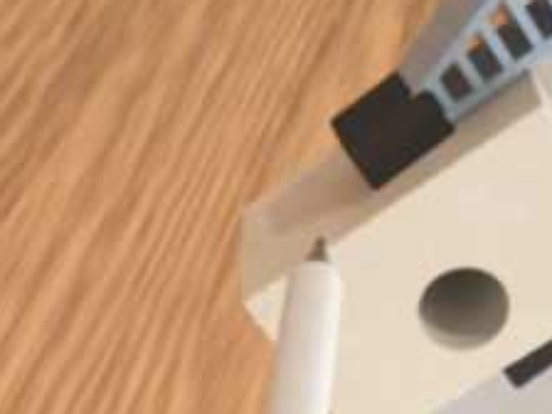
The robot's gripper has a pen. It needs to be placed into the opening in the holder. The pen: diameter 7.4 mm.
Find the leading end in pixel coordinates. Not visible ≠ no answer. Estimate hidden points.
(320, 240)
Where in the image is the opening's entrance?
(463, 309)
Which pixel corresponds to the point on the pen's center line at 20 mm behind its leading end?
(312, 298)
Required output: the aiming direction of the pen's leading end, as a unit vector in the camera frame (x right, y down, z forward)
[0.08, -0.56, 0.82]
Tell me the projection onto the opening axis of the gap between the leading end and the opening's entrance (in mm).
6.2
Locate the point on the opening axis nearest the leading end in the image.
(467, 328)
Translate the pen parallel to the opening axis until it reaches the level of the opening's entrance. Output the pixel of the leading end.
(319, 222)
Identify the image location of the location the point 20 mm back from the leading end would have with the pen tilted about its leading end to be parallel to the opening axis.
(325, 303)
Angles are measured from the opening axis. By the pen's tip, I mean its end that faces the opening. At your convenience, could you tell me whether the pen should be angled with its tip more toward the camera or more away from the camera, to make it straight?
Toward
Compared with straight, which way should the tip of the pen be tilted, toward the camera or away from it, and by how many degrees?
Toward the camera, 3°
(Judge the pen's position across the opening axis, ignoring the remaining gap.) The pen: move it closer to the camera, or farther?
Farther
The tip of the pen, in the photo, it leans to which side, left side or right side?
right
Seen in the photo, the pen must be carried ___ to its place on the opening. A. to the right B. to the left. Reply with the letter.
A
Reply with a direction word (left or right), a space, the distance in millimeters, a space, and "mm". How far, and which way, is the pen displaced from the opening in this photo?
left 18.9 mm
